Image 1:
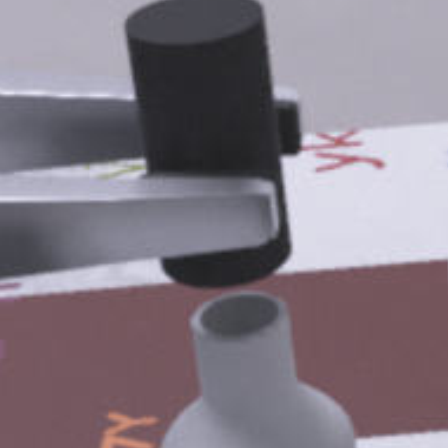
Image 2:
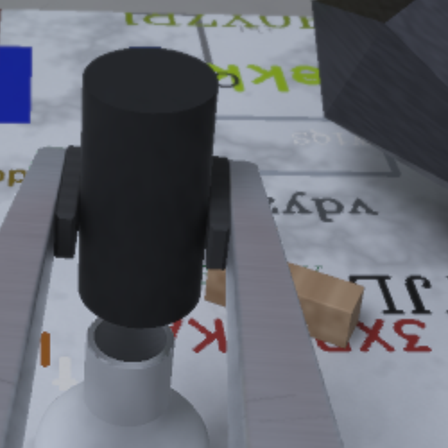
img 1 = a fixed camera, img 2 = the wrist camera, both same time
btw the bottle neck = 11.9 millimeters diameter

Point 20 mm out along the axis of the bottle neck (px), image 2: (139, 214)
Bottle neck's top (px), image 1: (239, 315)
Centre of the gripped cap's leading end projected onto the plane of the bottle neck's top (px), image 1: (235, 318)
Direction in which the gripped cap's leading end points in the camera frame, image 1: [0.07, 0.90, 0.43]
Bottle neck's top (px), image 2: (130, 336)
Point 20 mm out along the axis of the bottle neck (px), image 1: (219, 170)
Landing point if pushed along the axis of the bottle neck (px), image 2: (135, 339)
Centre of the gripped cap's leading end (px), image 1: (226, 257)

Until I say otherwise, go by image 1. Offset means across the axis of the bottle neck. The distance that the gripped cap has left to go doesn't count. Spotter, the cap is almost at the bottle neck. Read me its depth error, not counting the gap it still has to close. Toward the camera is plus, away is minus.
+0.6 mm
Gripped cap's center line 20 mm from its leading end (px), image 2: (146, 159)

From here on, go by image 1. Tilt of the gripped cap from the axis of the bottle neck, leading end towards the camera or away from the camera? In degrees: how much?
1 degree towards
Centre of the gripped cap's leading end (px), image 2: (139, 289)
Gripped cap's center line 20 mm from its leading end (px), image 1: (206, 106)
